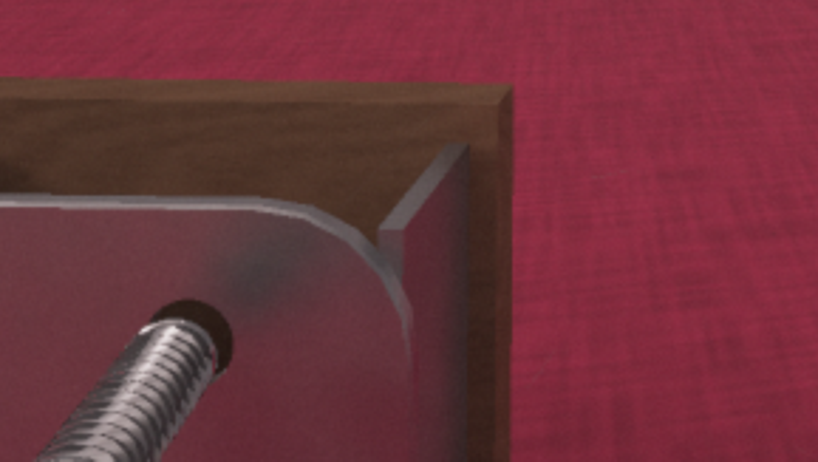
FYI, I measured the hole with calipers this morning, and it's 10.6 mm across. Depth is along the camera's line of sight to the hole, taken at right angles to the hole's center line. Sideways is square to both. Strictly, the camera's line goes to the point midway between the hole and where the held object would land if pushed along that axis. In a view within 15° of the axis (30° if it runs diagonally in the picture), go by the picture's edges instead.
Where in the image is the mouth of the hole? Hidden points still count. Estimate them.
(188, 344)

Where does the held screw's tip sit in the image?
(171, 361)

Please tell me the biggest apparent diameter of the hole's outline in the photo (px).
91 px

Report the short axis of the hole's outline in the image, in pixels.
90 px

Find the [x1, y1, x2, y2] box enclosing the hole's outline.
[143, 299, 233, 389]

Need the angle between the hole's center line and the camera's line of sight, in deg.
39 degrees

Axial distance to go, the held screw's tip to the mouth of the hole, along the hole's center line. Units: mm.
7.0 mm

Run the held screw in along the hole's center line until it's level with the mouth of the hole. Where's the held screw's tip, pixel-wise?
(206, 324)

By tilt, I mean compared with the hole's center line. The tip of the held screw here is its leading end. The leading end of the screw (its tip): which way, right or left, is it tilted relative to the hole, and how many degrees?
Left, 6°

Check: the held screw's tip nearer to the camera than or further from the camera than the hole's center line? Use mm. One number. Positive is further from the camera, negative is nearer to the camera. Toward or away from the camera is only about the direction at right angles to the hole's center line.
-3.1

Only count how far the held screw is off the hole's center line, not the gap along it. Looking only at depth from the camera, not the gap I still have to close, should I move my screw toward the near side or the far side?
Toward the far side.

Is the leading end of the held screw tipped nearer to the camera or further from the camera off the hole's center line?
Further

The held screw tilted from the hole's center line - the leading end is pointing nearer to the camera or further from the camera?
Further
